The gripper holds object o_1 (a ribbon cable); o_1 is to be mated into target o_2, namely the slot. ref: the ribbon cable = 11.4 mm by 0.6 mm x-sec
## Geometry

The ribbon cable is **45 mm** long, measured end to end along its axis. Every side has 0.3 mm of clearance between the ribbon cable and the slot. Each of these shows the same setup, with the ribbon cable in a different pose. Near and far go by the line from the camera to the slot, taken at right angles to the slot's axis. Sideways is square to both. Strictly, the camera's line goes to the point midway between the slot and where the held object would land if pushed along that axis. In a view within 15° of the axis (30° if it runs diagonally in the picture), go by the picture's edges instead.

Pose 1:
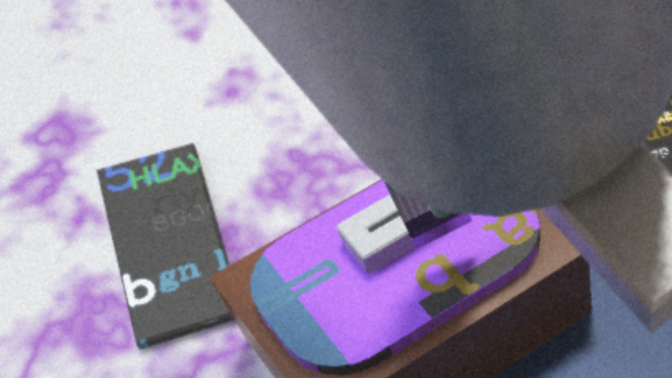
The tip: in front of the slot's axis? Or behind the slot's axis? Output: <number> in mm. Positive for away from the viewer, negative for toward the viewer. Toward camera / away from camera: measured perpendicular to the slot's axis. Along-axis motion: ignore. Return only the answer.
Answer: -8
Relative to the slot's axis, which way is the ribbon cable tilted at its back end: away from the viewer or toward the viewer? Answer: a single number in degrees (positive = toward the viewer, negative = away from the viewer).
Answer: 10
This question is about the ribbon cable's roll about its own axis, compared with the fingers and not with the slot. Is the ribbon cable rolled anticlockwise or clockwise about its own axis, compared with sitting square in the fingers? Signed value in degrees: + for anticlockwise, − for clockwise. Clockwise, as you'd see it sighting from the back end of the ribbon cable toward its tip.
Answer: -10
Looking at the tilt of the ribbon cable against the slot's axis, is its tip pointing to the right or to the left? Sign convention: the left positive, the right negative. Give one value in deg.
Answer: -4
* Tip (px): (443, 233)
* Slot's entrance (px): (395, 213)
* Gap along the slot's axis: 2 mm

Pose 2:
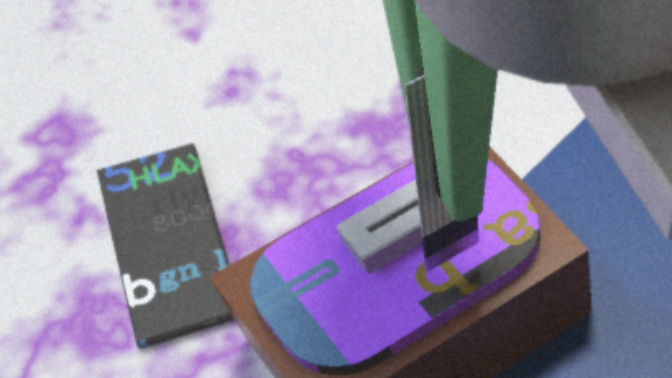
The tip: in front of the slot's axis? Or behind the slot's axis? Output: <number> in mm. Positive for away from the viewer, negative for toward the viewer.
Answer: -13
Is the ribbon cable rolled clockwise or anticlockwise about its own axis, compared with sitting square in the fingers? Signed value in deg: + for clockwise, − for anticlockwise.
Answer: -11
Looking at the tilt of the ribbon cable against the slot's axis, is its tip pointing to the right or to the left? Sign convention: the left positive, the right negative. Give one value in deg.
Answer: 6
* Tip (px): (452, 256)
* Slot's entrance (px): (395, 213)
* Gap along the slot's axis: 1 mm

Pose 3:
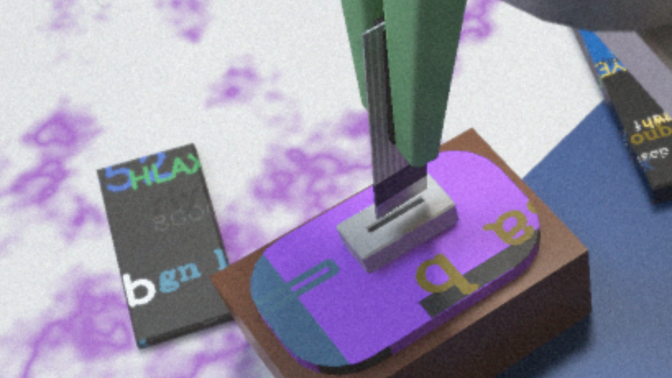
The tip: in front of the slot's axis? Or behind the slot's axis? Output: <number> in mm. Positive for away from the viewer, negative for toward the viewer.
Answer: -1
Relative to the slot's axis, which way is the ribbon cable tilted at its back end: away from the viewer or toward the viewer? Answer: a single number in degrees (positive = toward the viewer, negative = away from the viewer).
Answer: 5
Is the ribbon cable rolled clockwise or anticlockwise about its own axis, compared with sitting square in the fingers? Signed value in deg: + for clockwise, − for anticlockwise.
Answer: -6
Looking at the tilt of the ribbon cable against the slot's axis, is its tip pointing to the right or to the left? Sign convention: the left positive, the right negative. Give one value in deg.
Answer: 8
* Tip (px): (401, 203)
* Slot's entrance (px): (395, 213)
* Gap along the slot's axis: 4 mm

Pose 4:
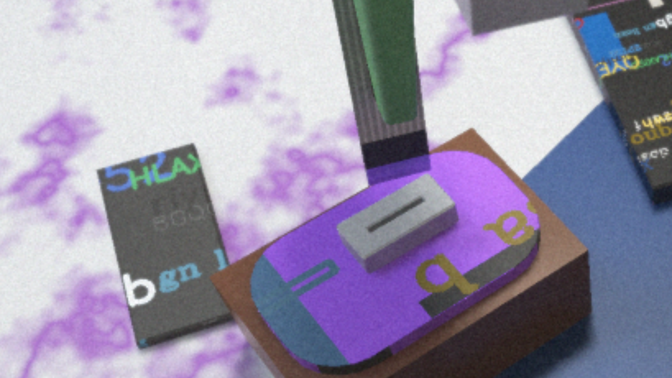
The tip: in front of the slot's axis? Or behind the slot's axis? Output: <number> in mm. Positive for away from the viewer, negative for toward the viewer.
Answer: -1
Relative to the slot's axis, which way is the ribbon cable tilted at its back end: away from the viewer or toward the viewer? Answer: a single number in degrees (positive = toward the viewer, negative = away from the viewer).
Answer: -1
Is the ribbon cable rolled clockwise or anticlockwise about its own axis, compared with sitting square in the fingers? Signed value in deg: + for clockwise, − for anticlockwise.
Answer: 0
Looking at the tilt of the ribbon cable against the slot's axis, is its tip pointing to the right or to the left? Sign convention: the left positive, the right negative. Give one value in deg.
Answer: 5
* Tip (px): (399, 176)
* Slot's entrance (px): (395, 213)
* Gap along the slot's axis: 11 mm

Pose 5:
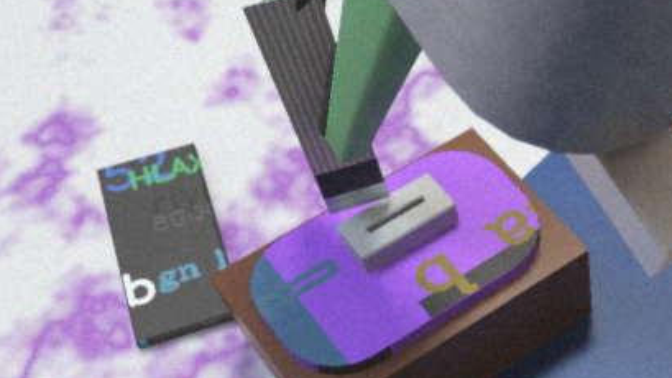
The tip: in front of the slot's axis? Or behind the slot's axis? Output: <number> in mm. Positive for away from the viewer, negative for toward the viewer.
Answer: 3
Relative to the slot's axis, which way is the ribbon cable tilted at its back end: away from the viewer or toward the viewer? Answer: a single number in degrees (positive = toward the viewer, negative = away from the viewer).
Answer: -4
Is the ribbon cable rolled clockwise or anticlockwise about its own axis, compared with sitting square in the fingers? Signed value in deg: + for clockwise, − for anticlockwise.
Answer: 16
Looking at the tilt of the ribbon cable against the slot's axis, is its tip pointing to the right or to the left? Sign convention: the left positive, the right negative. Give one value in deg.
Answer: -2
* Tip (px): (359, 204)
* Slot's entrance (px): (395, 213)
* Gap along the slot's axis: 1 mm

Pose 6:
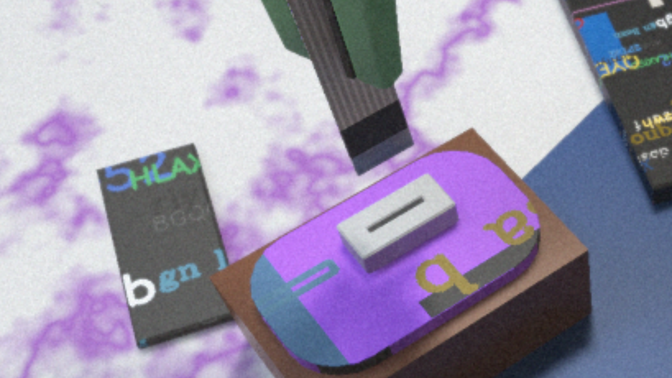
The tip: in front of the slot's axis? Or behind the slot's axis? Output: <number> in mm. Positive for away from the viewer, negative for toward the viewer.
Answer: -1
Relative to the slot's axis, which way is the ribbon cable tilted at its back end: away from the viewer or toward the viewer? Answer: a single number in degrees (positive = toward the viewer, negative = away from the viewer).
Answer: -7
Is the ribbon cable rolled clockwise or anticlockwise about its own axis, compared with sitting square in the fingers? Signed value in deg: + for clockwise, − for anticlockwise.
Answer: 24
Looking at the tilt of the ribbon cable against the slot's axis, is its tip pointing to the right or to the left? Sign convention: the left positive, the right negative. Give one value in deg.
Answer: -3
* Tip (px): (385, 159)
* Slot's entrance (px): (395, 213)
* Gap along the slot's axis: 16 mm

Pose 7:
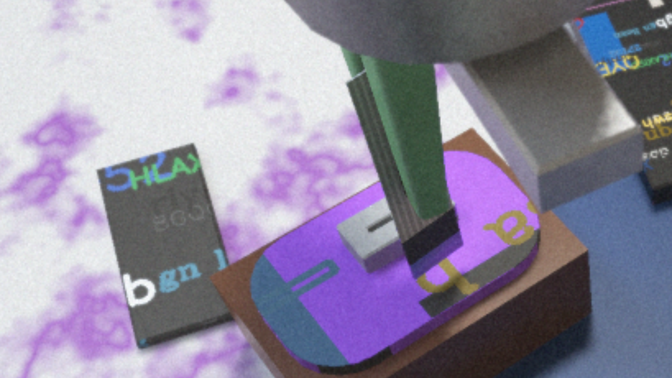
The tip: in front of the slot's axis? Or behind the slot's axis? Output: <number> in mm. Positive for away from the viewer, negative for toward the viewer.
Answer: -13
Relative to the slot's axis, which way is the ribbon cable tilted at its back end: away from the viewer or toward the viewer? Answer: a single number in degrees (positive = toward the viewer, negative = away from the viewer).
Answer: -4
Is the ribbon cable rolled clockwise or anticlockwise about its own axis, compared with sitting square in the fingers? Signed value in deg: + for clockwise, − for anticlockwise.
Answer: -15
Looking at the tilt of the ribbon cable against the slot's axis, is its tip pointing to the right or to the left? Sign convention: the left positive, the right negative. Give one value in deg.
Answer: -1
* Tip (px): (438, 261)
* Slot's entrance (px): (395, 213)
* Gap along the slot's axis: 0 mm

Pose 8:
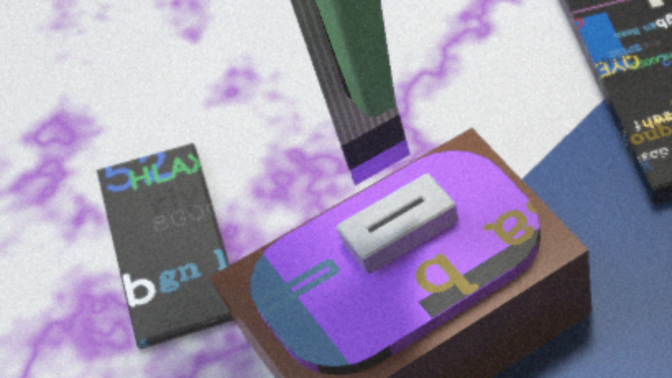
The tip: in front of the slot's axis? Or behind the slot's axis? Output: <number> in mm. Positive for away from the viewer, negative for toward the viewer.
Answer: 0
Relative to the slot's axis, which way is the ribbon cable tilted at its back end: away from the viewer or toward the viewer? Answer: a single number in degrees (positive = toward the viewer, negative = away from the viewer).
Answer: 0
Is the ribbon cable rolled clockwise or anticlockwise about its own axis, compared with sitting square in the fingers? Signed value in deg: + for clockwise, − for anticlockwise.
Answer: 0
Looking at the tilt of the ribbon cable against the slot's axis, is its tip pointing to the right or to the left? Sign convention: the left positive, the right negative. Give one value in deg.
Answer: 0
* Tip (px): (382, 169)
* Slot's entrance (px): (395, 213)
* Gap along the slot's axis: 13 mm
